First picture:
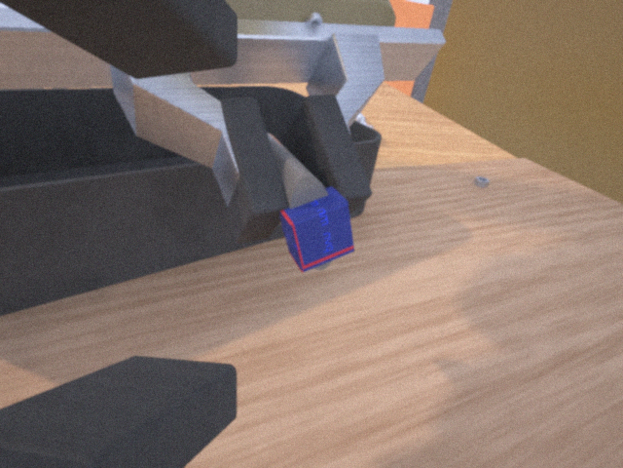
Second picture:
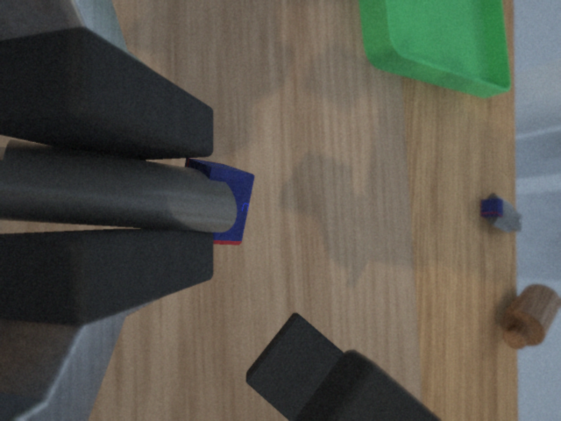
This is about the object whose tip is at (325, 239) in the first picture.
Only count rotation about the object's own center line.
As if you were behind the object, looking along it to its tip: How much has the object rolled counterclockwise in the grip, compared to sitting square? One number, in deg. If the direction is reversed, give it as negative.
-15
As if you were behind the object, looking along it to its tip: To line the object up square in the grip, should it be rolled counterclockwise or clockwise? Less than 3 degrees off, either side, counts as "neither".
counterclockwise
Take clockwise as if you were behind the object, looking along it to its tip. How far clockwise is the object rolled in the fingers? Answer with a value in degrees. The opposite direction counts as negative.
15
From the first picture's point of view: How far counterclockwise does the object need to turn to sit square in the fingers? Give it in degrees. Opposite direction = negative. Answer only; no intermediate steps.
-15
